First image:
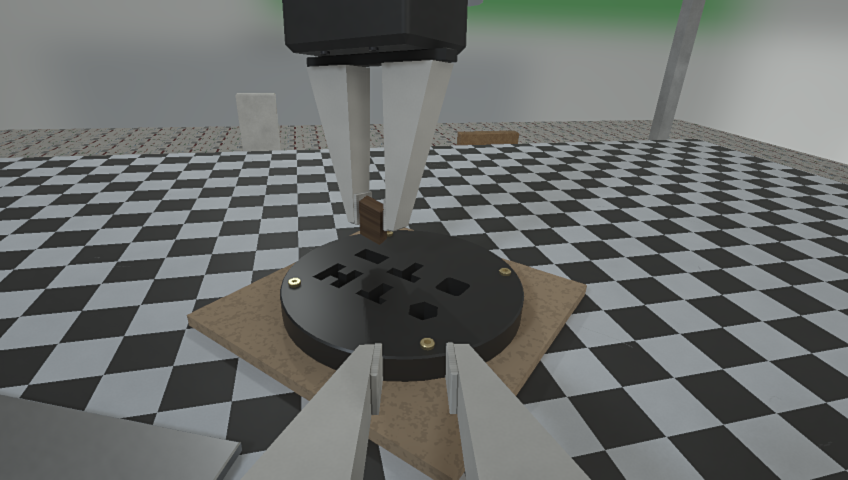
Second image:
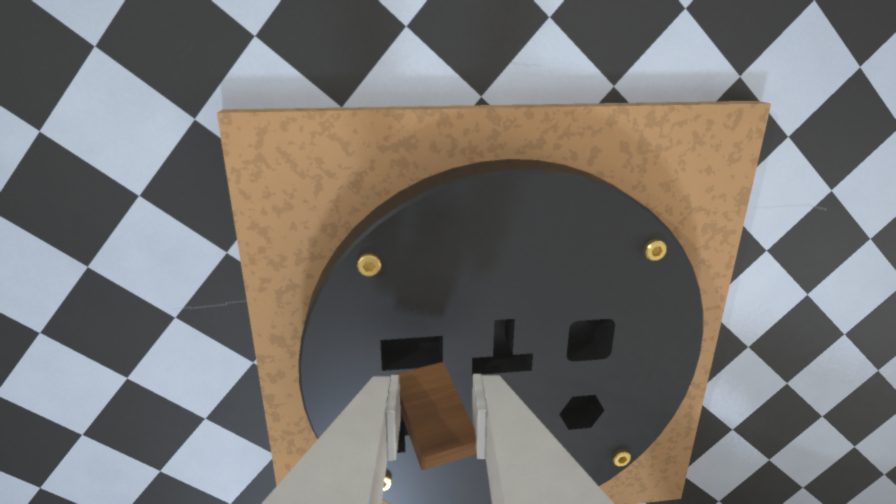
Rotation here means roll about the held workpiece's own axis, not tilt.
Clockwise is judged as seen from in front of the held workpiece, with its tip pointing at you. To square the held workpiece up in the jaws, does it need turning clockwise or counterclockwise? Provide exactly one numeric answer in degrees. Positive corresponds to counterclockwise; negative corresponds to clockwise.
-2
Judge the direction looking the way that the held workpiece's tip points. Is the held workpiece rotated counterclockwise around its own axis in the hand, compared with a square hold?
no
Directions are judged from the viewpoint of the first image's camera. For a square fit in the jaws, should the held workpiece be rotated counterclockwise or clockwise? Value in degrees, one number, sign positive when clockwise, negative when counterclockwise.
-2
